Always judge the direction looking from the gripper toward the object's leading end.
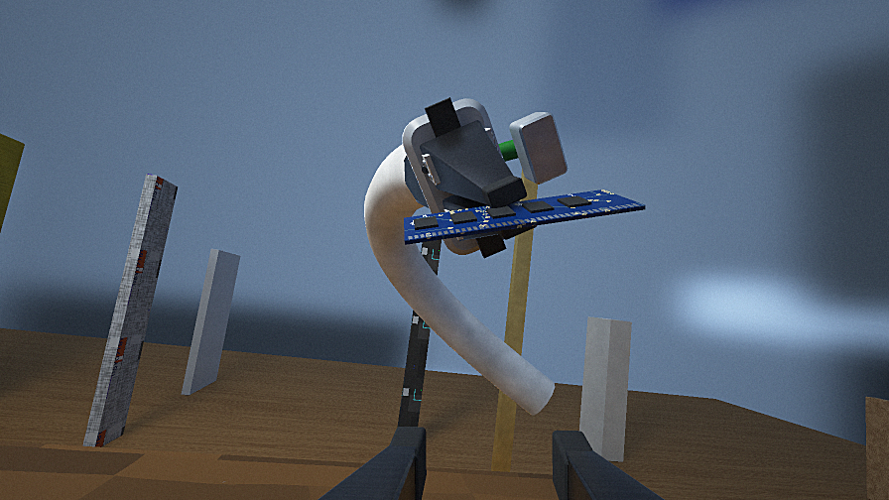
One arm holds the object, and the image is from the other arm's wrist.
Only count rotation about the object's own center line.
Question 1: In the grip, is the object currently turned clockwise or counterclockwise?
Counterclockwise
